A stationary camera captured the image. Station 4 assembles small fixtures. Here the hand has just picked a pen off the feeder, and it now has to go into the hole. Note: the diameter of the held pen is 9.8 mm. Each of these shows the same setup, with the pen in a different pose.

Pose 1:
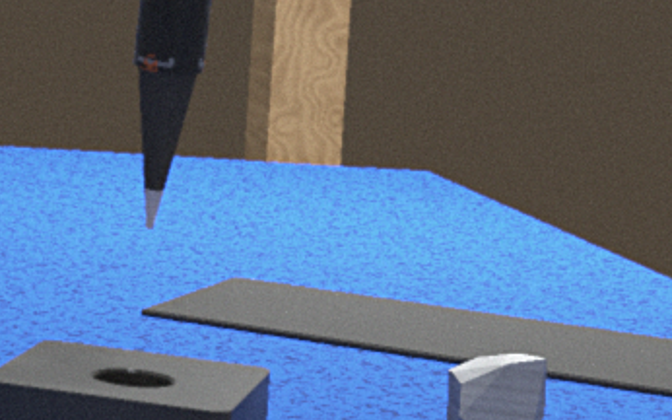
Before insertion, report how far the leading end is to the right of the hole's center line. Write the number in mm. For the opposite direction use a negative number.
+0.9
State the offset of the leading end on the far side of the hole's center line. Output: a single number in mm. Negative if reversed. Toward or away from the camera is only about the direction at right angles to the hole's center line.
-2.4
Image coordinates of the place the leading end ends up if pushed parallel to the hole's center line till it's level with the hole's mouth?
(139, 381)
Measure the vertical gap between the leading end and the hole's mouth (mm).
21.6 mm

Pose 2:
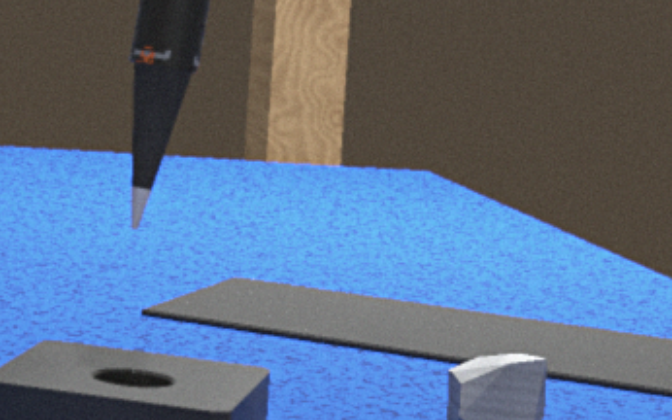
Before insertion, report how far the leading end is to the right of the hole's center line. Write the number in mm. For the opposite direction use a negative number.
-1.2
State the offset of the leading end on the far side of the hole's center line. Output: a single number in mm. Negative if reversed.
-1.8
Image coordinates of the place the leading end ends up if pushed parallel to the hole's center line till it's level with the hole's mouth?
(124, 379)
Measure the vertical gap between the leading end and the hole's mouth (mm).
21.2 mm

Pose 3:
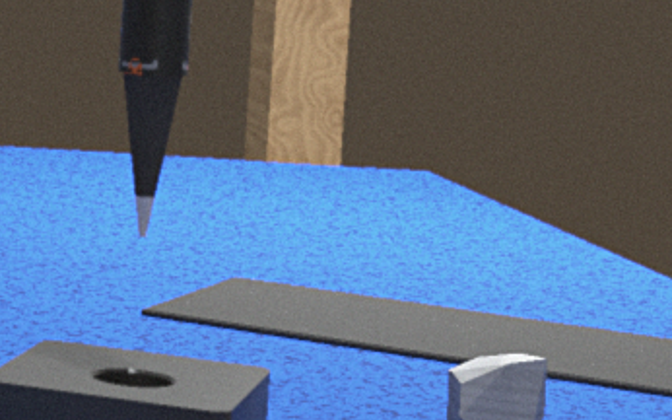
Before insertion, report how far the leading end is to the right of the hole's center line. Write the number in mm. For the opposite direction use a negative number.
0.0
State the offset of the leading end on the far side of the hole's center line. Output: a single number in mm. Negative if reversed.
0.0
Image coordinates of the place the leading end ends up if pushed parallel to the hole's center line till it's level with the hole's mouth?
(133, 377)
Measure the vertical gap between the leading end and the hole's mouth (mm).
20.0 mm

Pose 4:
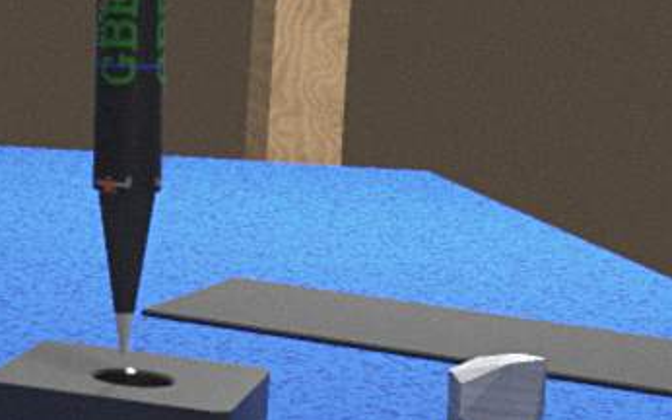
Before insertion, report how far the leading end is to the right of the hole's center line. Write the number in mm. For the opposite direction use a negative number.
-1.6
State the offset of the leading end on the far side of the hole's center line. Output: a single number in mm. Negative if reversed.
-0.4
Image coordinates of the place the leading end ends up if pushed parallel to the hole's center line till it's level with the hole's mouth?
(122, 377)
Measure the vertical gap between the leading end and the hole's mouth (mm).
3.4 mm

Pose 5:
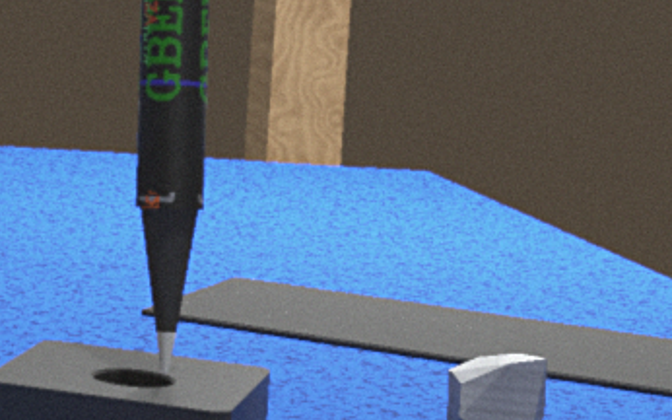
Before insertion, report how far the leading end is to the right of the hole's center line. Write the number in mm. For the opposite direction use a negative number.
+4.4
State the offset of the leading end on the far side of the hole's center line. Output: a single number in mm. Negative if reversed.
+1.7
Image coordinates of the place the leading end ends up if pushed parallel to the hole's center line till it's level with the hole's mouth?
(164, 378)
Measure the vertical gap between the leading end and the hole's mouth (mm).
0.7 mm

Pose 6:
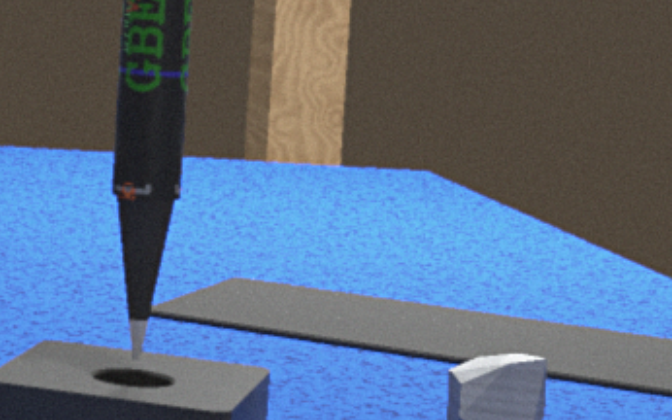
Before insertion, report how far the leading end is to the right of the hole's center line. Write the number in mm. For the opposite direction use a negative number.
+0.2
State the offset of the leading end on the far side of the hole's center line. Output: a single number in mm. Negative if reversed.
+0.2
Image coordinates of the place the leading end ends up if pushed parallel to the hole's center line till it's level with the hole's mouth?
(134, 377)
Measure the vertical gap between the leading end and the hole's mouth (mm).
2.5 mm

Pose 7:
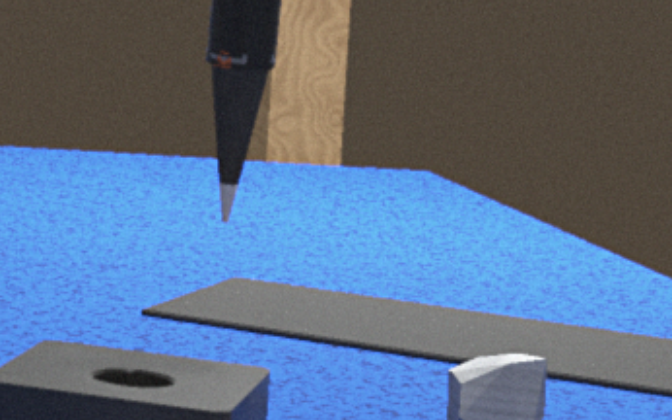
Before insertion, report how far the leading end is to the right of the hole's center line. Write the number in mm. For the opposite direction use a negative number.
+11.6
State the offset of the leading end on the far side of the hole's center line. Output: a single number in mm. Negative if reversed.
+6.9
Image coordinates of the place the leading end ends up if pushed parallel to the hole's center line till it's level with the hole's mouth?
(215, 375)
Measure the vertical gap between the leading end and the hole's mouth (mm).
22.2 mm

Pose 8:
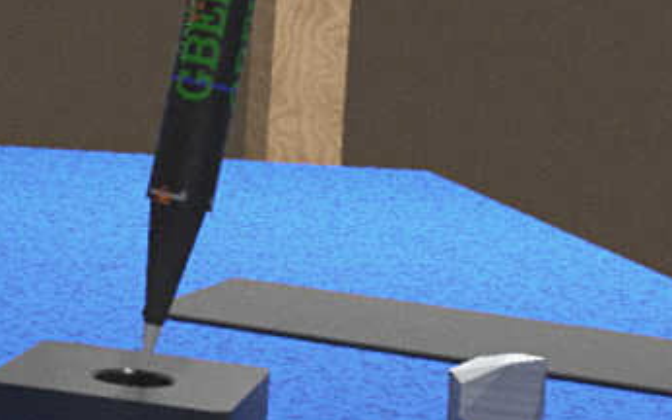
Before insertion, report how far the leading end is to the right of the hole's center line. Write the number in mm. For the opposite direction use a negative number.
+1.5
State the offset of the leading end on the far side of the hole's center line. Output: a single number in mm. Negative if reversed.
+3.5
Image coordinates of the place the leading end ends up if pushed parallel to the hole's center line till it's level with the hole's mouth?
(144, 373)
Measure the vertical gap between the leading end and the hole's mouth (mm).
1.3 mm
